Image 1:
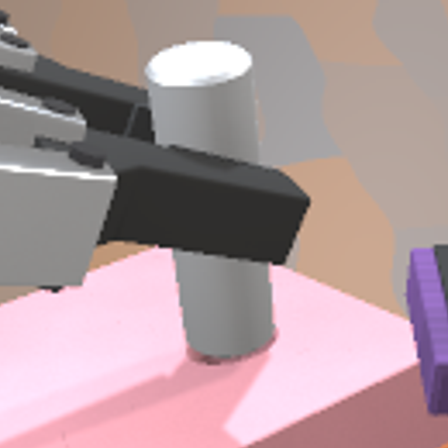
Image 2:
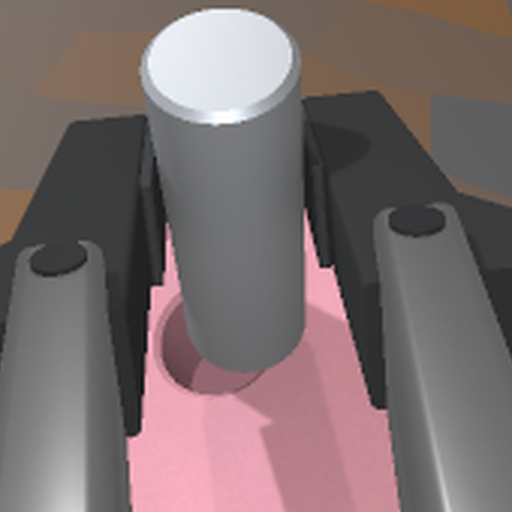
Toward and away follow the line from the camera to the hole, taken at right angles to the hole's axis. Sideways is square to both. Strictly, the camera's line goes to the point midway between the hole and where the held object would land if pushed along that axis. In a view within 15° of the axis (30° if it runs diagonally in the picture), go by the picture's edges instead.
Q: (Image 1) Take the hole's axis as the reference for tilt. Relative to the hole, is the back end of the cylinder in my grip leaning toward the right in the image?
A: Yes
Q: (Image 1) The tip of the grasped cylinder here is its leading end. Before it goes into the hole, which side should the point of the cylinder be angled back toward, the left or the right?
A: It should be angled back toward the right.
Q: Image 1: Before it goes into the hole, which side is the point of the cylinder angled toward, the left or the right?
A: It's angled toward the left.
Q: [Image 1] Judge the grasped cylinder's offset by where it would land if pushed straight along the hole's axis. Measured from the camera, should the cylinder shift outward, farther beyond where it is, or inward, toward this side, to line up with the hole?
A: Outward
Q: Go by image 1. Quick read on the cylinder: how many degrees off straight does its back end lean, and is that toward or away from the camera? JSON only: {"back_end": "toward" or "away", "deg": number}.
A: {"back_end": "toward", "deg": 10}
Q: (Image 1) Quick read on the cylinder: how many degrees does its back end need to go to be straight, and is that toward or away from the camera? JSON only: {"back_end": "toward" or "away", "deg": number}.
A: {"back_end": "away", "deg": 10}
